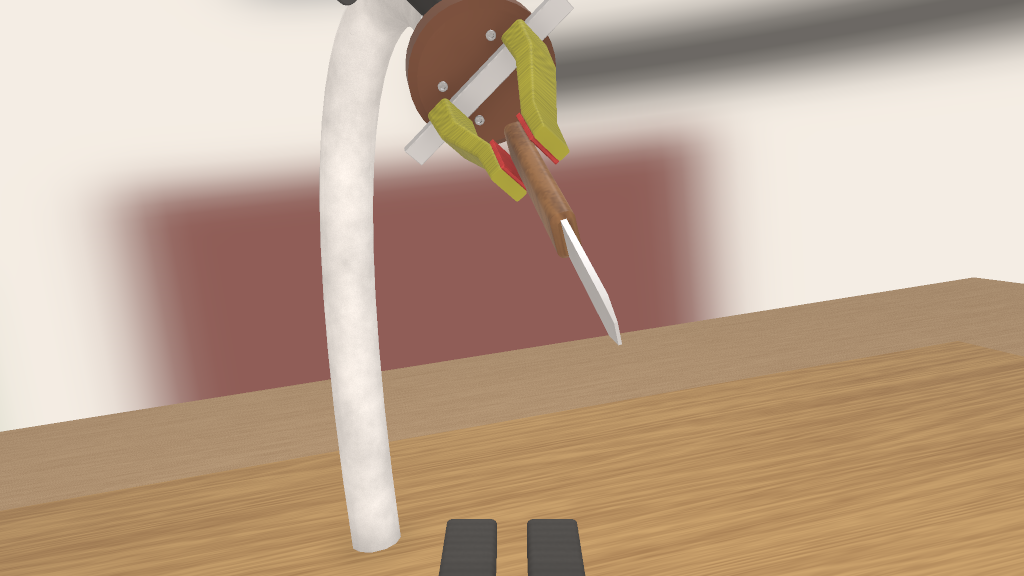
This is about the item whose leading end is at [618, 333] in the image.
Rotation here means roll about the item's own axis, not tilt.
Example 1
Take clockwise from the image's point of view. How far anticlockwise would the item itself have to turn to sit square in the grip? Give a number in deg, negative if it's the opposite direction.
29.5
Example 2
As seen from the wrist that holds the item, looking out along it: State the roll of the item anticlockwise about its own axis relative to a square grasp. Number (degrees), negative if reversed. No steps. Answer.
29.5
